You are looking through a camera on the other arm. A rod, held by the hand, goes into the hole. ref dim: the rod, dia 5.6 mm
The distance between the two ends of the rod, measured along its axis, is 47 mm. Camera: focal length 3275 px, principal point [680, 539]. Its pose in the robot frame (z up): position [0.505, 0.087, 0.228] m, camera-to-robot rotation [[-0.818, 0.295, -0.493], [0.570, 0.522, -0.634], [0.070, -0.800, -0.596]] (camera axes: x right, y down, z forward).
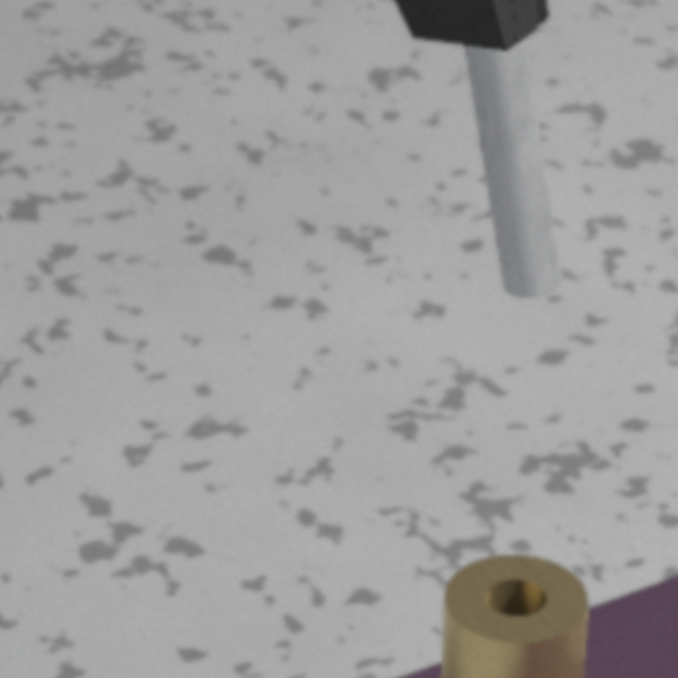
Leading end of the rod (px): [533, 285]
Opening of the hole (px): [516, 597]
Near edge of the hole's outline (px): [515, 616]
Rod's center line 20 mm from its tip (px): [501, 86]
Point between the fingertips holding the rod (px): [521, 2]
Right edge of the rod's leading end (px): [562, 281]
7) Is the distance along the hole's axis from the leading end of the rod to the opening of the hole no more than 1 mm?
No
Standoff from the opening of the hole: 3.67 cm
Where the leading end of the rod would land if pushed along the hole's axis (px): [516, 597]
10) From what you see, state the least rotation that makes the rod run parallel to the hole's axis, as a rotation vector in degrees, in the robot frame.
[-11, -6, 0]
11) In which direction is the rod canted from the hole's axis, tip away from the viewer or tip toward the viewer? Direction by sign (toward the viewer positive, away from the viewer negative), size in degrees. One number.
6
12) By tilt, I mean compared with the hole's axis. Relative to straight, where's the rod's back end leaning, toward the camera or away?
It's leaning away from the camera.
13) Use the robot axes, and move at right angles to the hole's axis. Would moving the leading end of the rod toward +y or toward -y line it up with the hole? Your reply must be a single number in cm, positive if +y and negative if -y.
0.00
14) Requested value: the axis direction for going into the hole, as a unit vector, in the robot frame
[0.00, 0.00, -1.00]
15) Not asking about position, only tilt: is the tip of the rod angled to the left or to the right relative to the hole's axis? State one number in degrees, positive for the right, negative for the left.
11
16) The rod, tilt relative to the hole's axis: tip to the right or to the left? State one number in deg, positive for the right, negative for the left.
11
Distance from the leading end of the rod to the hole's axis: 0.01 cm
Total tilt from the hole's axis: 12°
